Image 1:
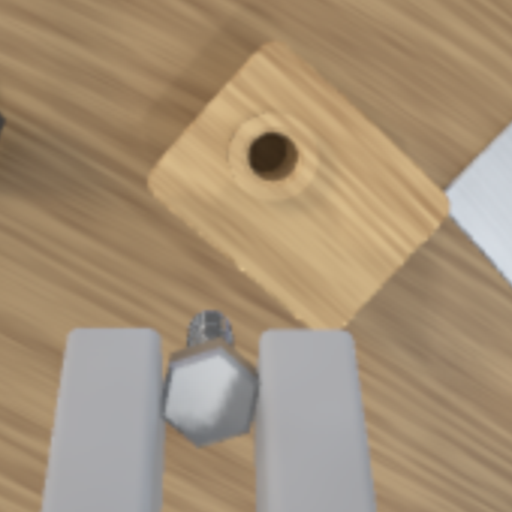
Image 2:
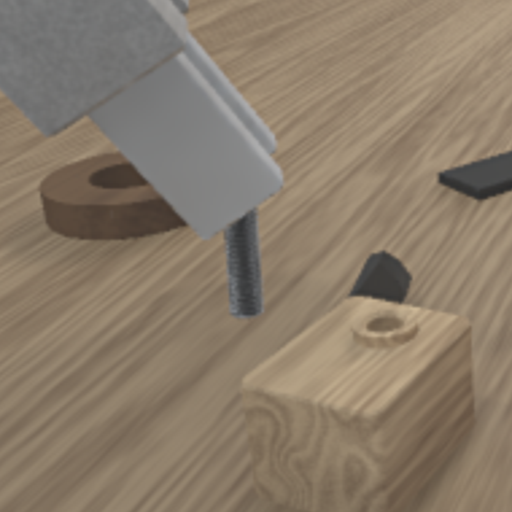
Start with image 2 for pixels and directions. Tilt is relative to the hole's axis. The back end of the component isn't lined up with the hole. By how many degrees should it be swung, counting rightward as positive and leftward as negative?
-2.8°
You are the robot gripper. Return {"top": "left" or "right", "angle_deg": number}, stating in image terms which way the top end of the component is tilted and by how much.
{"top": "right", "angle_deg": 2.8}
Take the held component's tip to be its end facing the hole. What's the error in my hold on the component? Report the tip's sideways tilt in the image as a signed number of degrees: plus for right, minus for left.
-2.8°
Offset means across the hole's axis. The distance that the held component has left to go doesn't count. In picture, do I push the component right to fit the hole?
Yes
